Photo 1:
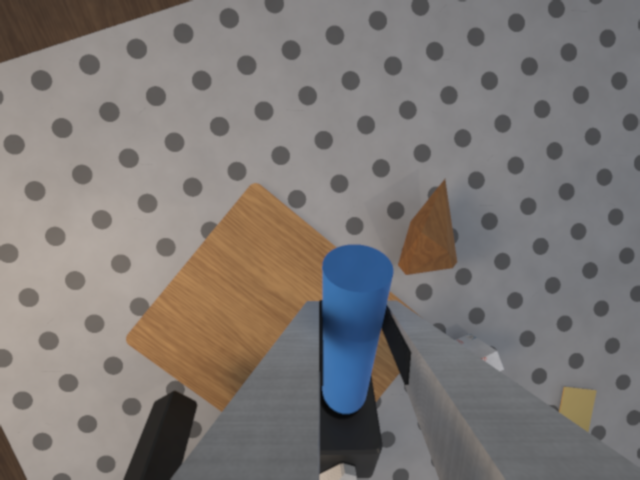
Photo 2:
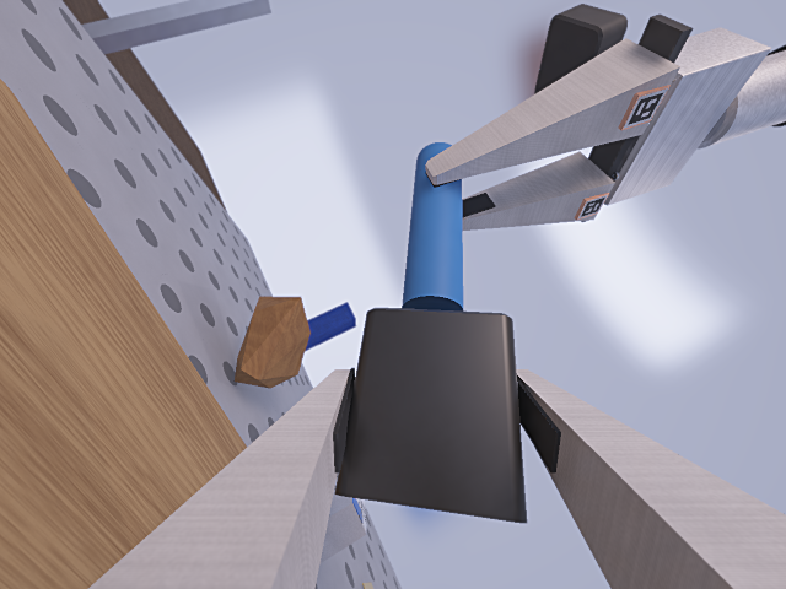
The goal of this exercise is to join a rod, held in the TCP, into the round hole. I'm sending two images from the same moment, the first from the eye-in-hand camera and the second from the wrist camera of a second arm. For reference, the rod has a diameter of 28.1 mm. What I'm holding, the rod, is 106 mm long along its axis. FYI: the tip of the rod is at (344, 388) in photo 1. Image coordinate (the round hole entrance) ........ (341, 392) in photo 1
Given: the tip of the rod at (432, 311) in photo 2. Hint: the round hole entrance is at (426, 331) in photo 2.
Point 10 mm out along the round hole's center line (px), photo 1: (341, 386)
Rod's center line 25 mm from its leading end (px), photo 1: (346, 369)
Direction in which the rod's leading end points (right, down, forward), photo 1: [0.01, 0.80, 0.60]
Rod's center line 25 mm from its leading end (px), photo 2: (434, 267)
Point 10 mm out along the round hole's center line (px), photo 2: (427, 310)
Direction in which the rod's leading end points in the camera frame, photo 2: [-0.10, 0.85, -0.51]
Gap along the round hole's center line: 10.5 mm
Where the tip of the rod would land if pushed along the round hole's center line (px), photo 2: (430, 333)
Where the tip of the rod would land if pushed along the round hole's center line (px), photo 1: (344, 395)

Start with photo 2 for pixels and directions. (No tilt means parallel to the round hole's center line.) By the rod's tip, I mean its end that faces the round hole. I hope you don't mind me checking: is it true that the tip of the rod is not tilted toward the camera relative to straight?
No

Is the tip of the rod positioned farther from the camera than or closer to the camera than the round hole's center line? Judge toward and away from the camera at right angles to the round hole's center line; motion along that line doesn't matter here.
Farther

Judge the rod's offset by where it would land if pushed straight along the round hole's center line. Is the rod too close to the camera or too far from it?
Too far

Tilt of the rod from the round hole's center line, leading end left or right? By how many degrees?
1° right
